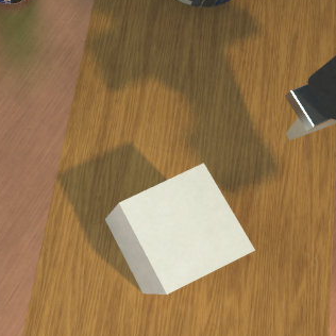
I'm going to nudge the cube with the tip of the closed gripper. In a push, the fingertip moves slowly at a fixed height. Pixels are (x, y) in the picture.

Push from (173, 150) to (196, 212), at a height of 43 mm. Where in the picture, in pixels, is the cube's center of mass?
(171, 232)

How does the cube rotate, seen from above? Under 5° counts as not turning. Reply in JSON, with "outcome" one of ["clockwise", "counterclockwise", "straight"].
{"outcome": "clockwise"}
